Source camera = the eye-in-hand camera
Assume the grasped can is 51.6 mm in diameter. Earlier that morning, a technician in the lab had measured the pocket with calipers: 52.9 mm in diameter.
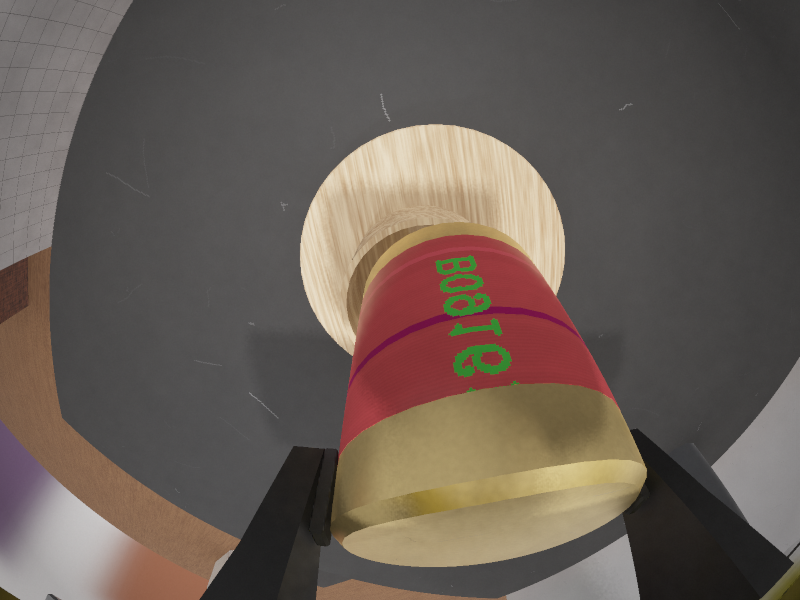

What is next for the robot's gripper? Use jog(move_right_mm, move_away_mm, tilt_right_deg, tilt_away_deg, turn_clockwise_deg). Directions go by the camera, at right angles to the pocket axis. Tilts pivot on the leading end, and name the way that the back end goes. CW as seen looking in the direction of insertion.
jog(-7.2, 3.3, 3, -11, 0)

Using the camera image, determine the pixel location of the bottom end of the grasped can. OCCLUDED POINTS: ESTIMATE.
[452, 302]

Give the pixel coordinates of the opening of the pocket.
[429, 307]

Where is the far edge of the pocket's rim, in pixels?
[447, 371]

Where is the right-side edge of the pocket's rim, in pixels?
[508, 285]

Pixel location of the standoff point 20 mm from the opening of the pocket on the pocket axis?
[435, 339]

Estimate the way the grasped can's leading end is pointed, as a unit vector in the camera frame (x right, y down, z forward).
[0.00, -0.57, 0.82]

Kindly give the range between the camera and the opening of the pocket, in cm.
10.4 cm

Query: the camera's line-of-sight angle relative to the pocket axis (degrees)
25

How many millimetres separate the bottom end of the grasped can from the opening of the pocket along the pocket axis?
7.9 mm

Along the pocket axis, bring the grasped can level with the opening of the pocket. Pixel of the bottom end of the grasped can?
[448, 292]

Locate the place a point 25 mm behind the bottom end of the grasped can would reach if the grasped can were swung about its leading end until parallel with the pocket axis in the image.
[468, 348]
